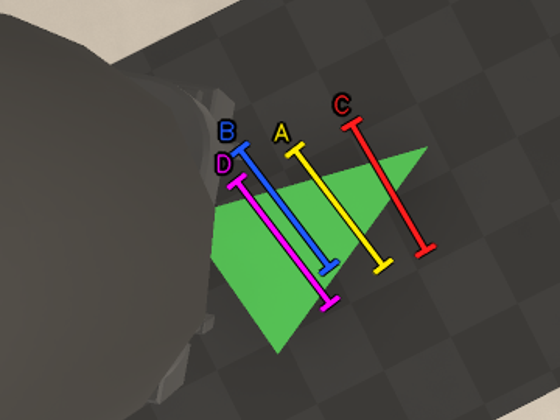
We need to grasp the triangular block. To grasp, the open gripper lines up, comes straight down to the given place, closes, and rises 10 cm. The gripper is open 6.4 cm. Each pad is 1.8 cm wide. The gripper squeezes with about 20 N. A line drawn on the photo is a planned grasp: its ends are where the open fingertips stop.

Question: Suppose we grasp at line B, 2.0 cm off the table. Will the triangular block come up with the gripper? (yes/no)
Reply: no
